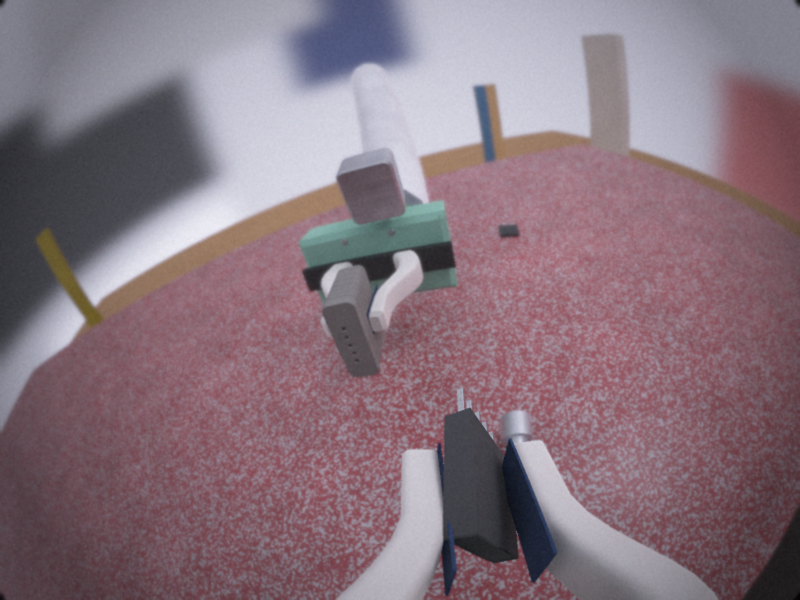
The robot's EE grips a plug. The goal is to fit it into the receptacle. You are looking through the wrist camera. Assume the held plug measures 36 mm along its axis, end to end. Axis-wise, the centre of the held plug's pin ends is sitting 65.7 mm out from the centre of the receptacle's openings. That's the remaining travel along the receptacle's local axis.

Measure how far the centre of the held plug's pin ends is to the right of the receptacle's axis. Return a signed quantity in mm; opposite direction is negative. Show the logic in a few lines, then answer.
Tip at [477, 413], receptacle at [350, 345]
Gap along the axis ≈ 65.7 mm
Pushed straight in, it lands at [448, 288]
Its miss has a component of 96.2 px to the right
Scale that way ≈ 2.22 px/mm
Offset = 96.2 / 2.22 = 43.3 mm
Answer: 43.3
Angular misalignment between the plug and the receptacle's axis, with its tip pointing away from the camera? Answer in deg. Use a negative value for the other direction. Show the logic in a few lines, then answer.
Tip at [477, 413]
30 mm back along its center line: [485, 523]
If it were straight, that would be at [497, 523]
The difference has a component of 1.3 px nearer to the camera
At about 2.0 px/mm, that's 1.3 / 2.0 = 0.6 mm
Its rear end leans asin(0.6 / 30) = 1° that way, so its tip points further from the camera
Answer: 1
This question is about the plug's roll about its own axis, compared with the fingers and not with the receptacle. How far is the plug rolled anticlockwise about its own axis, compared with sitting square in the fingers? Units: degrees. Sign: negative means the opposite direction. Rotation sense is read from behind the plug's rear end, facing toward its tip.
31
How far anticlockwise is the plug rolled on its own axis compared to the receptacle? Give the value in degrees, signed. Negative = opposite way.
19
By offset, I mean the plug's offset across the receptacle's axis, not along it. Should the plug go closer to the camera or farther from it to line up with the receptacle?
Farther
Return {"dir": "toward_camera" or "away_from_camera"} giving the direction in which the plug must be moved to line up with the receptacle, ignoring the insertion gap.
{"dir": "away_from_camera"}
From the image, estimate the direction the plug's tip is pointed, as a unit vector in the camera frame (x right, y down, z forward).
[0.10, -0.49, 0.86]
